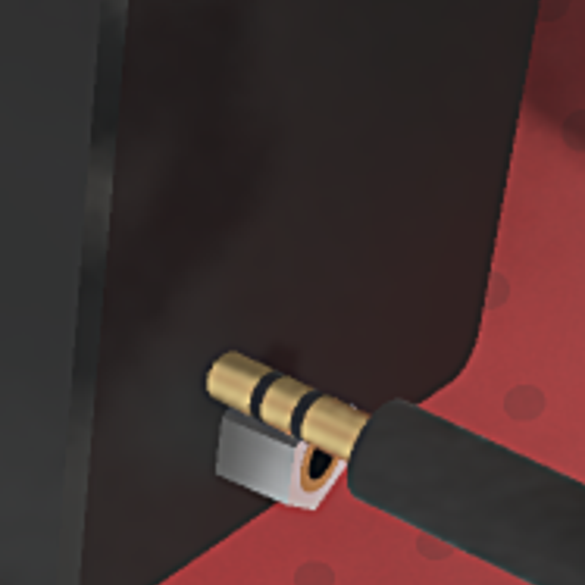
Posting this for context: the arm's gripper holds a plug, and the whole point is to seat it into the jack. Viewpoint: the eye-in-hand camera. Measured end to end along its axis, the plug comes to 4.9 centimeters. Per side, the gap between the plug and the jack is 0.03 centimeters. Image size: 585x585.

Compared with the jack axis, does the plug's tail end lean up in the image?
no

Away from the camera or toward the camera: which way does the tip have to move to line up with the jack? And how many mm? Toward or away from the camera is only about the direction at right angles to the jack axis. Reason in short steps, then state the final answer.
Tip at [219, 372], jack at [322, 455]
Gap along the axis ≈ 0.3 mm
Pushed straight in, it lands at [216, 371]
Its miss has a component of 130.8 px toward the camera
Scale that way ≈ 6.06 px/mm
Offset = 130.8 / 6.06 = 21.6 mm
So: away, 21.6 mm

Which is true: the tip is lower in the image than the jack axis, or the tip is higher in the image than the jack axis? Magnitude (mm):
higher, 2.7 mm

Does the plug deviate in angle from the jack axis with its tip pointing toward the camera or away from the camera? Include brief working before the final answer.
If it were straight, the plug would be seen about 62° from end-on
It's seen about 56° from end-on
Its tail end leans 62 - 56 = 6° toward the camera, so its tip points away from the camera
So: away

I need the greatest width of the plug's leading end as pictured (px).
36 px

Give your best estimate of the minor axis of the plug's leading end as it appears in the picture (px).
20 px

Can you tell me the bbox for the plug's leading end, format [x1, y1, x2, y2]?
[207, 356, 232, 389]

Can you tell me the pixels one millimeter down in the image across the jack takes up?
12.6

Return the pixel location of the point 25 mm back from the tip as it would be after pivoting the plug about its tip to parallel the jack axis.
[539, 505]
